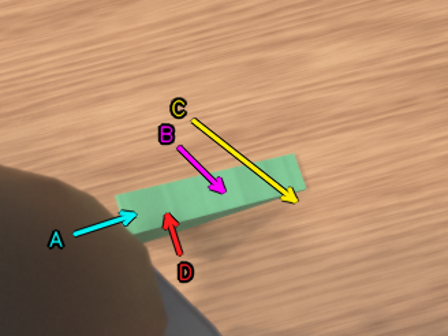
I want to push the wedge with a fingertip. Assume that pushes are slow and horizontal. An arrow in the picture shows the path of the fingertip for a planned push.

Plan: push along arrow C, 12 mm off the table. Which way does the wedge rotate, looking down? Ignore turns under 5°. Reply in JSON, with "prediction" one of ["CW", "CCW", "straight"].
{"prediction": "CW"}
